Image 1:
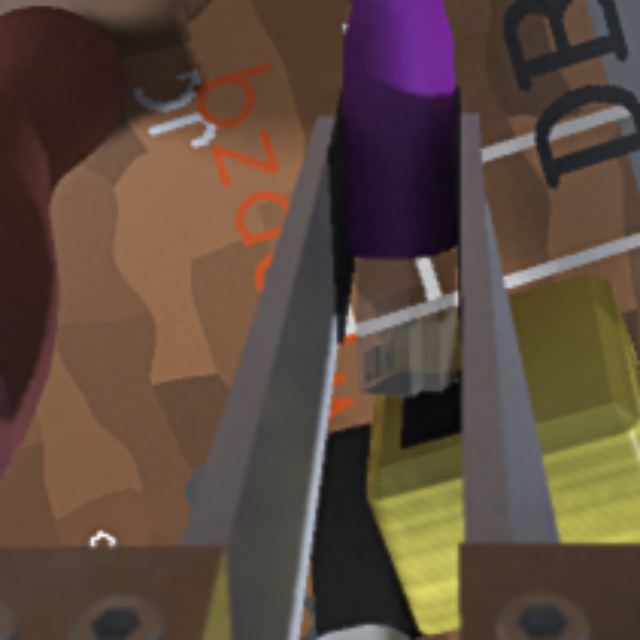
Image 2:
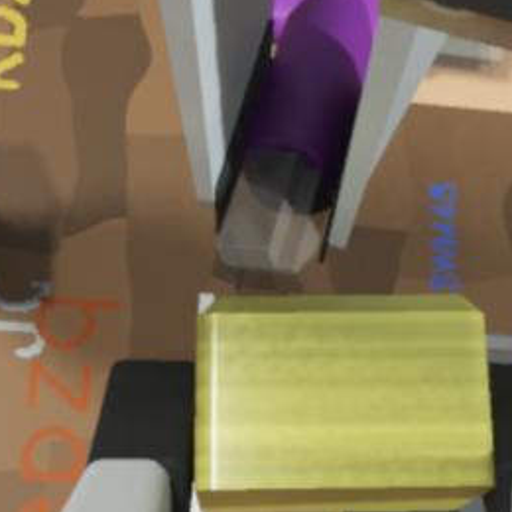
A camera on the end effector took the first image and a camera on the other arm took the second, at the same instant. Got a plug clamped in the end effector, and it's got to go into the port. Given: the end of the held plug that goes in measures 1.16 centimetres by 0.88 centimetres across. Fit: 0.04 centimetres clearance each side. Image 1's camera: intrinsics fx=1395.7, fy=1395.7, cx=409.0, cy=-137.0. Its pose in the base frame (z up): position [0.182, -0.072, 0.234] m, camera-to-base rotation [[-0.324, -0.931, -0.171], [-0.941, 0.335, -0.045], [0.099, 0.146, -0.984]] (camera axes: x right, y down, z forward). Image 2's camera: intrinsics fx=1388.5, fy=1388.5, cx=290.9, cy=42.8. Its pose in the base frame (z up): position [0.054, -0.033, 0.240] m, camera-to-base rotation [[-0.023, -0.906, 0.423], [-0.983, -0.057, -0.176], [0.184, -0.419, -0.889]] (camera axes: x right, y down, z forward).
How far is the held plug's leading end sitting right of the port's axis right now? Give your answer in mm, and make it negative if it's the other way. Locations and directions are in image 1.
-1.9
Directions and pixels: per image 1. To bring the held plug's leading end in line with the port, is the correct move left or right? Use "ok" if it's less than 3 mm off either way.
ok
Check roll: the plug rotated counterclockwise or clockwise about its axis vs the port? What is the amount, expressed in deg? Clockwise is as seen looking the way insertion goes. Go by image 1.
Clockwise, 19°
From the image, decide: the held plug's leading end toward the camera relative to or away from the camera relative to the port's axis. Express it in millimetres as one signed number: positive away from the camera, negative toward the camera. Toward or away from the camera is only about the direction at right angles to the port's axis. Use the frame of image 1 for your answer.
+0.5
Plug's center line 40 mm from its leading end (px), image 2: [330, 41]
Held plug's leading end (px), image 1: [405, 383]
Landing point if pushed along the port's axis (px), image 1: [416, 412]
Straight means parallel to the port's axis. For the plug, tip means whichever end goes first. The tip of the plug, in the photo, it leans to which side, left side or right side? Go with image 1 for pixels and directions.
left
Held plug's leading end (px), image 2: [254, 278]
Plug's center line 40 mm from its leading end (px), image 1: [398, 35]
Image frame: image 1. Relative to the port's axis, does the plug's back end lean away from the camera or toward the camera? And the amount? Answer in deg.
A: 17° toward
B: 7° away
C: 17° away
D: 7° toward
C
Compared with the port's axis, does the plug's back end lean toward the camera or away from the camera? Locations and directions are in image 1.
Away
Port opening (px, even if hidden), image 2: [270, 311]
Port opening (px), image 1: [431, 408]
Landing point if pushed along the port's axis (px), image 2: [254, 312]
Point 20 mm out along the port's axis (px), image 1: [376, 259]
